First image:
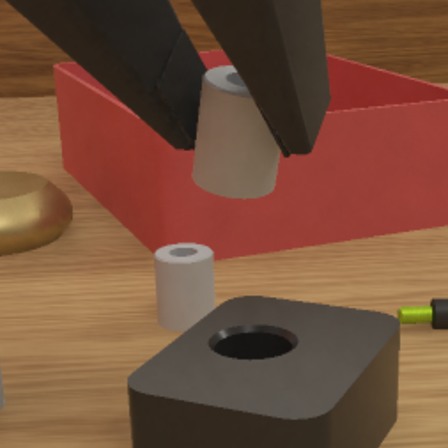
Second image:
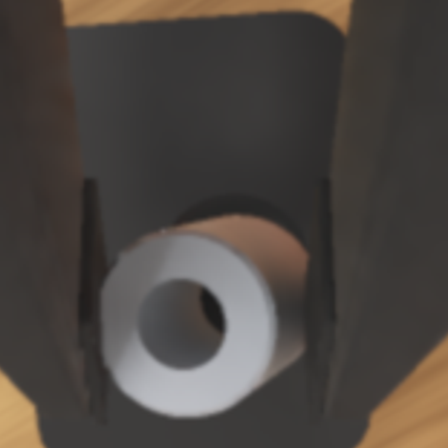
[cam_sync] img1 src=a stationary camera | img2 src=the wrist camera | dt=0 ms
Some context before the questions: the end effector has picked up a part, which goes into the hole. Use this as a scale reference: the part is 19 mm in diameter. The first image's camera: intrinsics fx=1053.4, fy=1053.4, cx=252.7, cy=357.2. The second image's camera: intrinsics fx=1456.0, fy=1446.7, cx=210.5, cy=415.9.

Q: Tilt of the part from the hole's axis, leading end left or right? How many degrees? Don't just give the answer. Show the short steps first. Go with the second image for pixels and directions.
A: Leading end at [239, 298]
20 mm back along its center line: [191, 320]
If it were straight, that would be at [233, 335]
The difference has a component of 42.0 px left
At about 9.81 px/mm, that's 42.0 / 9.81 = 4.3 mm
Its back end leans asin(4.3 / 20) = 12° that way, so its leading end points right
=> Right, 12 degrees

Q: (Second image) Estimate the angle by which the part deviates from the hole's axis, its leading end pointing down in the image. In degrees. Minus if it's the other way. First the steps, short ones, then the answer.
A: Leading end at [239, 298]
20 mm back along its center line: [191, 320]
If it were straight, that would be at [233, 335]
The difference has a component of 14.2 px up in the image
At about 9.56 px/mm, that's 14.2 / 9.56 = 1.5 mm
Its back end leans asin(1.5 / 20) = 4° that way, so its leading end points down in the image
=> 4

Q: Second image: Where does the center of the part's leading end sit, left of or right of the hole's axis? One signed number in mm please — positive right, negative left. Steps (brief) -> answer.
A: Leading end at [239, 298], hole at [234, 271]
Gap along the axis ≈ 41.2 mm
Pushed straight in, it lands at [247, 244]
Its miss has a component of 13.1 px right
Scale that way ≈ 7.01 px/mm
Offset = 13.1 / 7.01 = 1.9 mm
=> 1.9

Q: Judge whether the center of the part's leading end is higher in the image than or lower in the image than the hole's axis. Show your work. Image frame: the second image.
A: Leading end at [239, 298], hole at [234, 271]
Gap along the axis ≈ 41.2 mm
Pushed straight in, it lands at [247, 244]
Its miss has a component of 27.4 px up in the image
Scale that way ≈ 6.92 px/mm
Offset = 27.4 / 6.92 = 4.0 mm
=> Higher
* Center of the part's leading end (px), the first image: [233, 180]
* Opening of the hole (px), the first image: [253, 341]
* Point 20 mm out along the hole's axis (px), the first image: [251, 264]
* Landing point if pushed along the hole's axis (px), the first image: [238, 346]

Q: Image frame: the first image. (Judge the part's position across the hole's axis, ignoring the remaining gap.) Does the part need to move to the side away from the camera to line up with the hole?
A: Yes

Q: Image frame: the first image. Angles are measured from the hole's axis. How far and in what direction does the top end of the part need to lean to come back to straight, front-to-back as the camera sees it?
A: 10° away from the camera

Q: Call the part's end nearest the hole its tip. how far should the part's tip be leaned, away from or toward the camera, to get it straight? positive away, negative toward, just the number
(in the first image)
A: -10°
